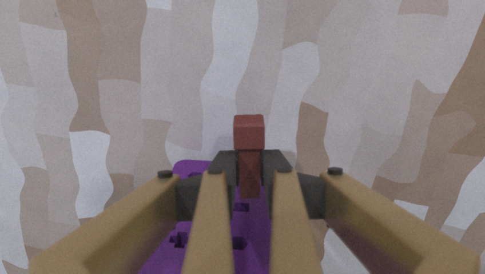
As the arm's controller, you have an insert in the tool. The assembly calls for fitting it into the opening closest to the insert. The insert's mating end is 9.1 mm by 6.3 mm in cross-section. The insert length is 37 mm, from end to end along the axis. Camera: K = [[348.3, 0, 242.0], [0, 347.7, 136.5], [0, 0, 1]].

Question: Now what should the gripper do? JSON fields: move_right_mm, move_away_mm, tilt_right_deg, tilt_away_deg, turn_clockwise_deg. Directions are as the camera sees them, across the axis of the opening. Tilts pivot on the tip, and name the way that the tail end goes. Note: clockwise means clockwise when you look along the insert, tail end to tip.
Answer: {"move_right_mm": -4.5, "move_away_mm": -1.2, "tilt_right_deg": 6, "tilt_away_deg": -3, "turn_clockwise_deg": 0}
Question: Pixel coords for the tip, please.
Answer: (250,194)
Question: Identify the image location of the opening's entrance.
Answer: (239,206)
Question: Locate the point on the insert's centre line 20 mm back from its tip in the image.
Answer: (249,155)
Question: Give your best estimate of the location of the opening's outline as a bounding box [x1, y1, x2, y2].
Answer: [228, 201, 249, 212]
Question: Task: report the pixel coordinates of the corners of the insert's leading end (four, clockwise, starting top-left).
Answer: (240,191), (259,191), (260,198), (240,199)
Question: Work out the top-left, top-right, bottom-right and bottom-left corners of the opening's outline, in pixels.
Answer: (229,201), (249,203), (249,212), (228,210)
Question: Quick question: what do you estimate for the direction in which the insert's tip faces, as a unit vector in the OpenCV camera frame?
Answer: [0.03, 0.91, 0.40]
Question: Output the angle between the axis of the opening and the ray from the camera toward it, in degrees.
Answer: 52
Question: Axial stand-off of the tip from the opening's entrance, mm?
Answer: 6.5 mm
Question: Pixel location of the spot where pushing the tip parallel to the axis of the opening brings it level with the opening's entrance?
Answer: (249,206)
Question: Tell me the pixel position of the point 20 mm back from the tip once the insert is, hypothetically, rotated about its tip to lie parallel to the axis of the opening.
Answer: (253,157)
